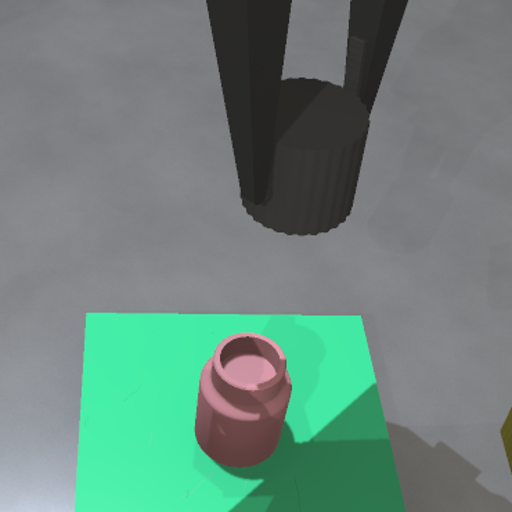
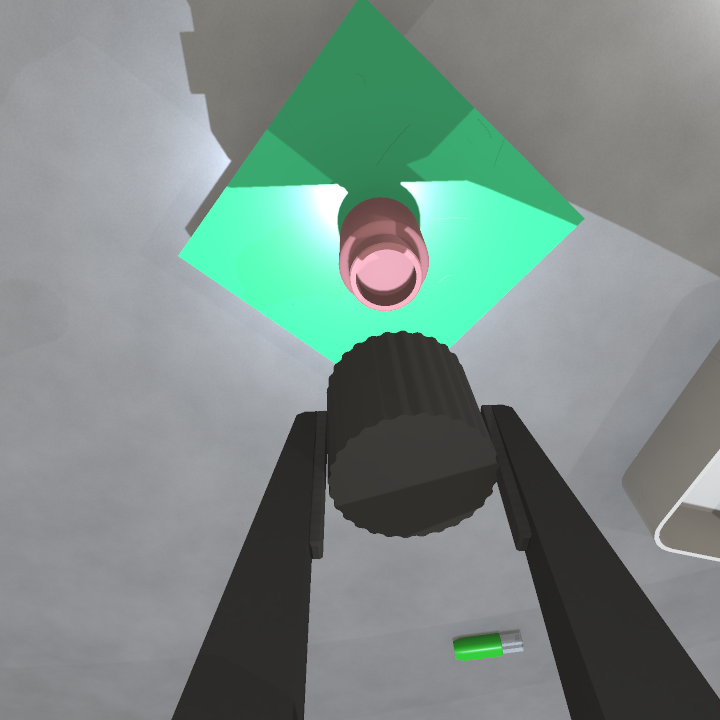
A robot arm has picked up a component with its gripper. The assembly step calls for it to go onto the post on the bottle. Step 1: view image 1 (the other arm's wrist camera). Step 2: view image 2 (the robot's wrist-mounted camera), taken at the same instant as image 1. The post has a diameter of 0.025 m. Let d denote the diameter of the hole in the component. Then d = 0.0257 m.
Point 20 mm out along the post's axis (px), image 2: (390, 304)
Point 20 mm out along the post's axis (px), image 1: (257, 320)
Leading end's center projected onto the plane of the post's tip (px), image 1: (262, 363)
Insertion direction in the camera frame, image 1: [-0.12, 0.64, 0.76]
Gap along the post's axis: 72.3 mm
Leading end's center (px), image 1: (296, 197)
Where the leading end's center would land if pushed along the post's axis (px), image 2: (380, 267)
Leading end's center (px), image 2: (396, 390)
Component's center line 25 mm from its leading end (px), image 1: (307, 118)
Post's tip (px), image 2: (386, 278)
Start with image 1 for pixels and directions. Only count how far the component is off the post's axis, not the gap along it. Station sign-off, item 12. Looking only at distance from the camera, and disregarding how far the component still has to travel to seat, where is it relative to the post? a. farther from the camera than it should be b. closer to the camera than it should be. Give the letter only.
b
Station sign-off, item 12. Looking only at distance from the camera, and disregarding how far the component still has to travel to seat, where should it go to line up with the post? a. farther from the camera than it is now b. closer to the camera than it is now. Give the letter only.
a
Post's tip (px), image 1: (250, 359)
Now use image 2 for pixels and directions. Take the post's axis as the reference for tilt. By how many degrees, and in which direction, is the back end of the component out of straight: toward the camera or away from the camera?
2°, away from the camera
